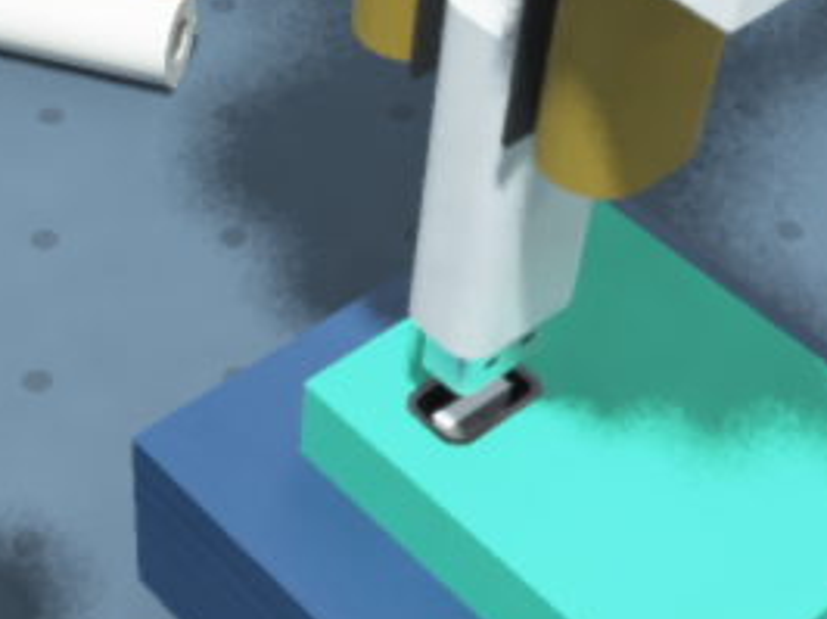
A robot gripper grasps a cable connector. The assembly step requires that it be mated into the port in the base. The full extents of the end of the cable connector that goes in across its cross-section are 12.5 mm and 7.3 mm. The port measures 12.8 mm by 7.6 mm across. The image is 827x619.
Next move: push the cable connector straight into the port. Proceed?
Yes. It's lined up and straight, so push it straight in.
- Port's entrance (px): (473, 395)
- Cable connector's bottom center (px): (481, 354)
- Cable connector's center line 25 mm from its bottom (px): (510, 185)
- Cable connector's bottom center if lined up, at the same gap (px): (480, 354)
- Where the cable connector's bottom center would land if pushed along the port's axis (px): (474, 395)
